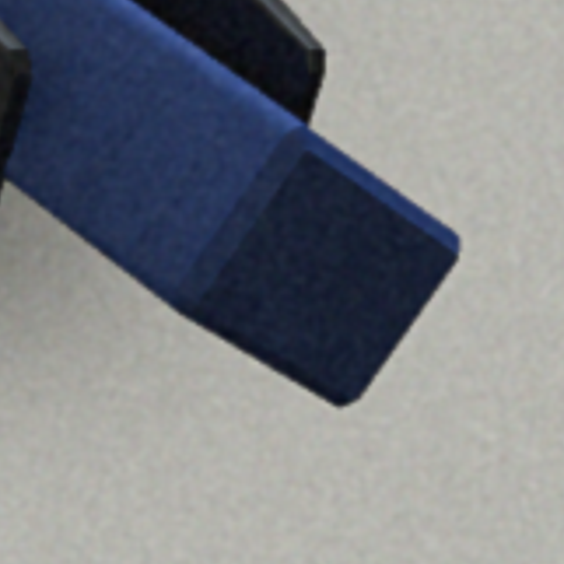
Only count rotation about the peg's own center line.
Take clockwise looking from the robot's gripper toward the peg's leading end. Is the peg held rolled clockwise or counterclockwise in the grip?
counterclockwise

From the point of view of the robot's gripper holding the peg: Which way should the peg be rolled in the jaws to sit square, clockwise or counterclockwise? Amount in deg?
26° clockwise

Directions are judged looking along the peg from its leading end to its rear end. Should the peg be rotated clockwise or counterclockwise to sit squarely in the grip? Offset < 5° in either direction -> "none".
counterclockwise

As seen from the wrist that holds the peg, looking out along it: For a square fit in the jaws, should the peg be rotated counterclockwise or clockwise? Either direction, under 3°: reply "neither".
clockwise
